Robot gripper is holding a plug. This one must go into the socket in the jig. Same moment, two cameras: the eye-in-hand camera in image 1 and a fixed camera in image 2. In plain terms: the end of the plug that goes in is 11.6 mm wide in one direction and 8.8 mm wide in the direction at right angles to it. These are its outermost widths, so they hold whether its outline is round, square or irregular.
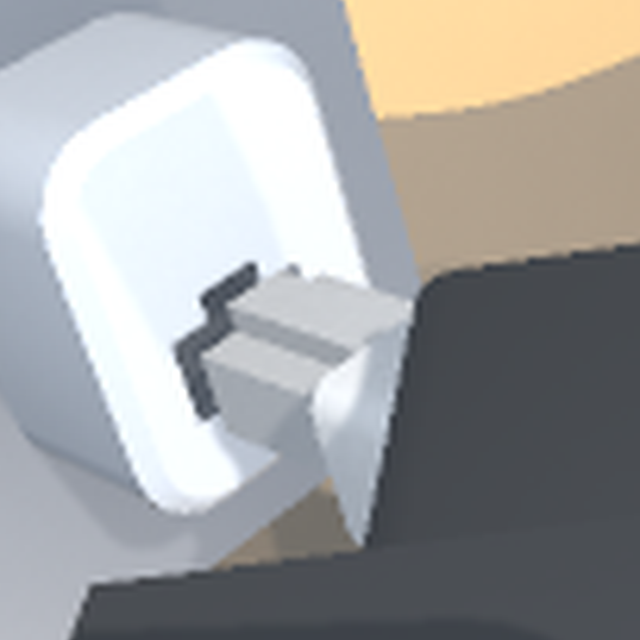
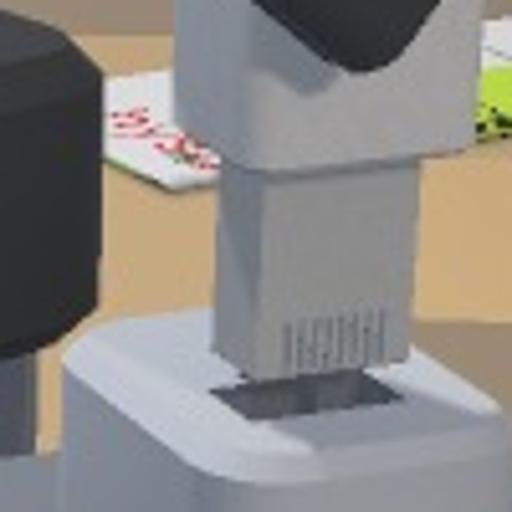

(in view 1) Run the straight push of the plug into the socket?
Yes. It's lined up and straight, so guide it straight in.
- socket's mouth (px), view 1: [248, 342]
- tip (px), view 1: [272, 351]
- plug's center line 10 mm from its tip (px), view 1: [367, 385]
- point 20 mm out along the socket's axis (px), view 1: [442, 413]
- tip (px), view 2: [309, 358]
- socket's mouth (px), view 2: [306, 394]
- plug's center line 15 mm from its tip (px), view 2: [321, 139]
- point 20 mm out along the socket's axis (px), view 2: [321, 103]
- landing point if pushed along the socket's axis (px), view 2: [308, 395]
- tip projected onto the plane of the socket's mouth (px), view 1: [249, 342]
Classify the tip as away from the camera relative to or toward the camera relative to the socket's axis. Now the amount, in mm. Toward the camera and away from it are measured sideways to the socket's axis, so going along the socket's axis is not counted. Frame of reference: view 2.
0 mm
